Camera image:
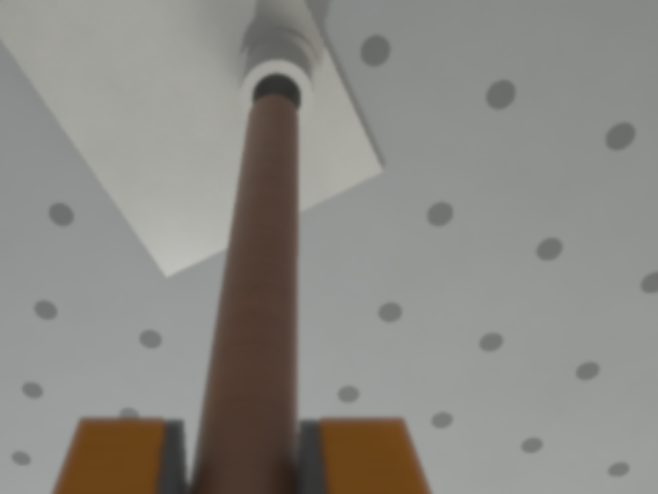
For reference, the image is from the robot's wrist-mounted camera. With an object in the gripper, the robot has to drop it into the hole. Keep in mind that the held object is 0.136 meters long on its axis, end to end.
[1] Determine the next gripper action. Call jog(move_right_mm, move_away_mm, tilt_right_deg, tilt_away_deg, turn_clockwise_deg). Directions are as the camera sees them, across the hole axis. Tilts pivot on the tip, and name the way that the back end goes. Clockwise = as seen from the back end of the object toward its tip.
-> jog(0.4, 1.2, 0, 0, 0)
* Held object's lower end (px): [273, 121]
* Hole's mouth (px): [276, 99]
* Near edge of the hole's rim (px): [278, 72]
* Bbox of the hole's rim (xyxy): [251, 73, 301, 124]
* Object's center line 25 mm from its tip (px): [270, 160]
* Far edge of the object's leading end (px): [271, 146]
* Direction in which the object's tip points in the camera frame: [0.06, -0.63, 0.78]
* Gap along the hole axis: 20.6 mm
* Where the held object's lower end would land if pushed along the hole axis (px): [275, 94]
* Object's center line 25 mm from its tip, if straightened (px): [270, 160]
